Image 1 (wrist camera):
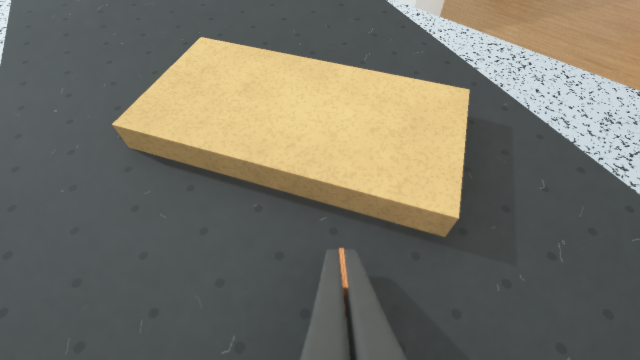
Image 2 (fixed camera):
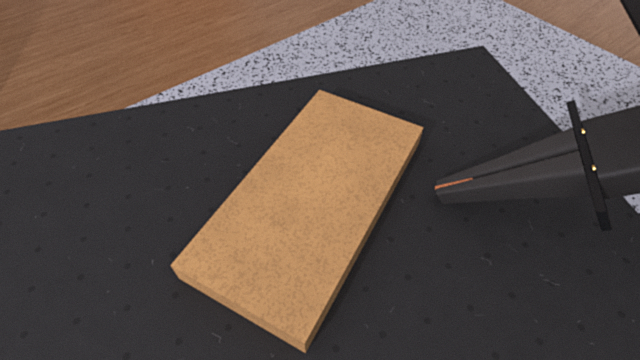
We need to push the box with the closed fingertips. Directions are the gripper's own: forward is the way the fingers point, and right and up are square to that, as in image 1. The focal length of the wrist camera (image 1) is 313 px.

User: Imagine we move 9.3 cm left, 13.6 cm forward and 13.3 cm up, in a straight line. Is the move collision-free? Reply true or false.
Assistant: false
